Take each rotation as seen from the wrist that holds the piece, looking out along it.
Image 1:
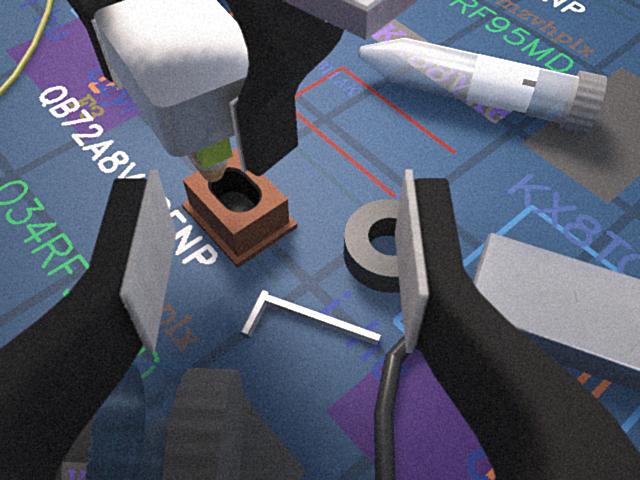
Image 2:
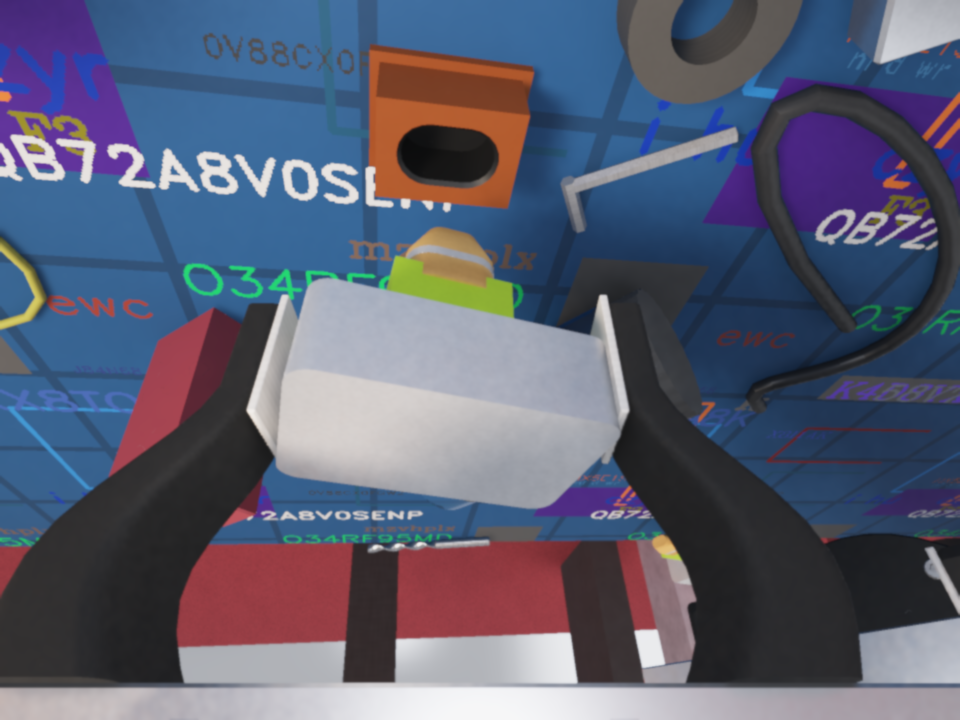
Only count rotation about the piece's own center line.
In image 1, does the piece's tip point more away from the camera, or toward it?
away
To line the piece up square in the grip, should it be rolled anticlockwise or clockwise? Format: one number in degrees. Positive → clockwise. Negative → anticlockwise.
-18
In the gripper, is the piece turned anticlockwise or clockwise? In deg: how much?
18 degrees clockwise
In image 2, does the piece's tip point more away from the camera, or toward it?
away
